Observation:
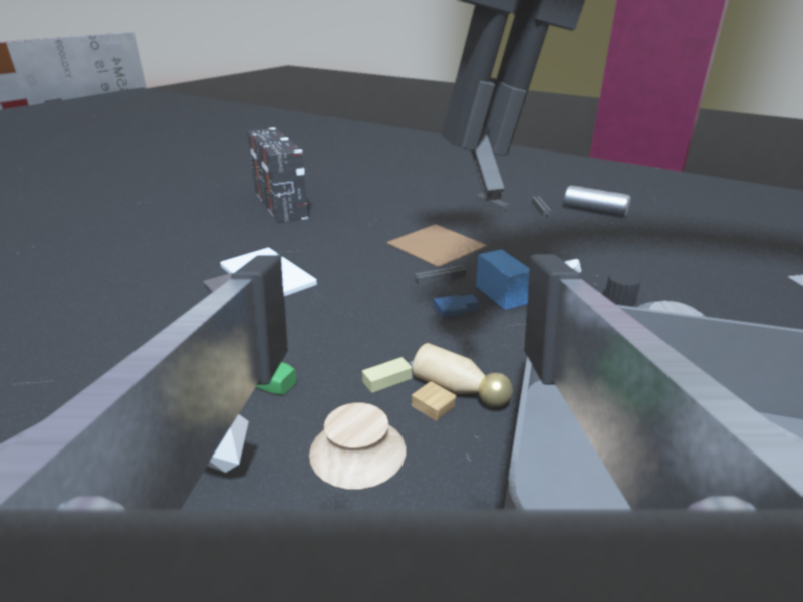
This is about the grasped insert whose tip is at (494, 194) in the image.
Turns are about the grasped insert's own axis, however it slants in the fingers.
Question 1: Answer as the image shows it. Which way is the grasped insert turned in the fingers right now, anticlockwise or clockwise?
anticlockwise
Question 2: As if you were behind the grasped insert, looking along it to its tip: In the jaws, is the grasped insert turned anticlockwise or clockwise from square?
clockwise
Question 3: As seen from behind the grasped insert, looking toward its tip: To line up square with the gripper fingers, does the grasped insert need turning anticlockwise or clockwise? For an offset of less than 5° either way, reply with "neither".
anticlockwise
